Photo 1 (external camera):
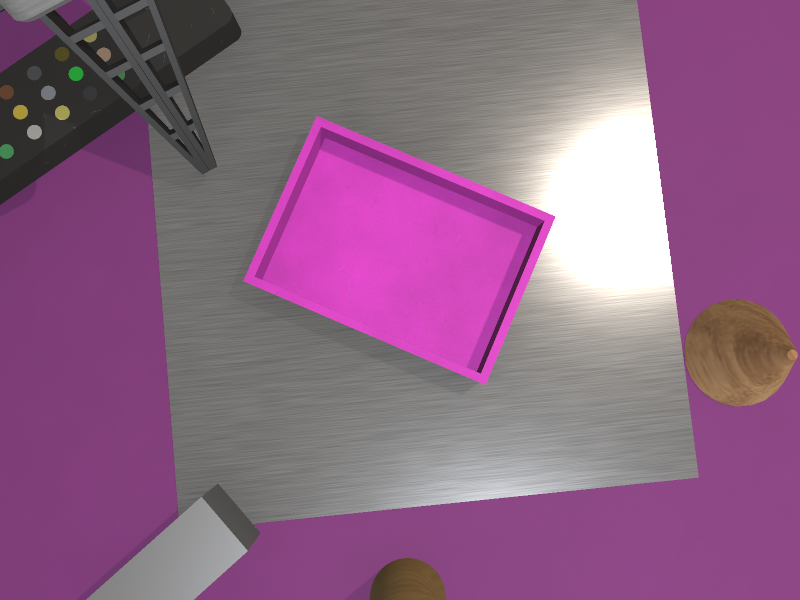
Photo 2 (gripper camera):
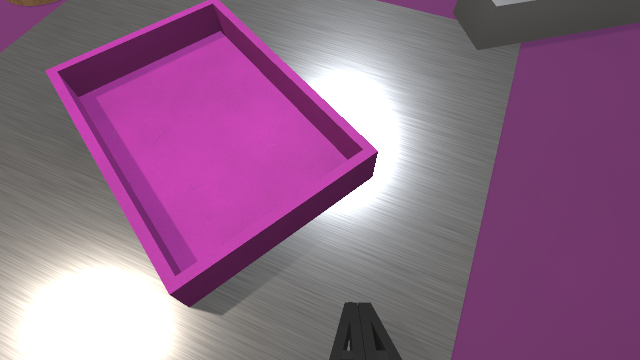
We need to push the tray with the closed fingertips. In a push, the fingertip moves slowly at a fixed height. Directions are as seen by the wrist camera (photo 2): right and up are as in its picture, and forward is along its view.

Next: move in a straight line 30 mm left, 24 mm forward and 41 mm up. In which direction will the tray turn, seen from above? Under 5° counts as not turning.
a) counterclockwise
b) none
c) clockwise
b
